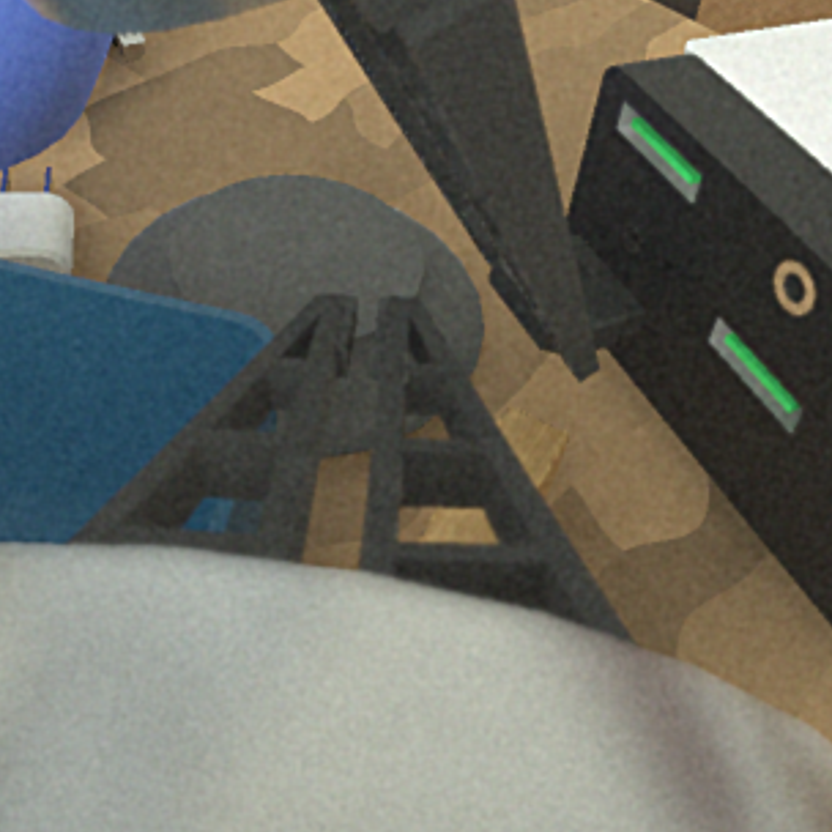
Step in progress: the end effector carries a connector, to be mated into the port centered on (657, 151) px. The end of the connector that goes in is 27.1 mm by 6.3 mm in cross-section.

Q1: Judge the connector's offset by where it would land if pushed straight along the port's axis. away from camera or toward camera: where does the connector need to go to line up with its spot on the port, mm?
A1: toward camera, 22.4 mm
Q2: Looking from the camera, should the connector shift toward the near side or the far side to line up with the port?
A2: Near side
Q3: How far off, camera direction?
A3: 22.4 mm too far from the camera.
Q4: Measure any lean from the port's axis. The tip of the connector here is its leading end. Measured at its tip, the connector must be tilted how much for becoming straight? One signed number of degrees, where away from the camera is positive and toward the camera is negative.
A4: -3°
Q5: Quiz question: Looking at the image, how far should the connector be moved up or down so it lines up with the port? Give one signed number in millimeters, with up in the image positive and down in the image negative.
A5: +24.6 mm
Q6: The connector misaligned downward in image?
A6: Yes
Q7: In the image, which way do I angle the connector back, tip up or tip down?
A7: Tip up
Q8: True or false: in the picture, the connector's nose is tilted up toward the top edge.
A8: False
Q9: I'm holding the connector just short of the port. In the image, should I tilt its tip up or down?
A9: Up
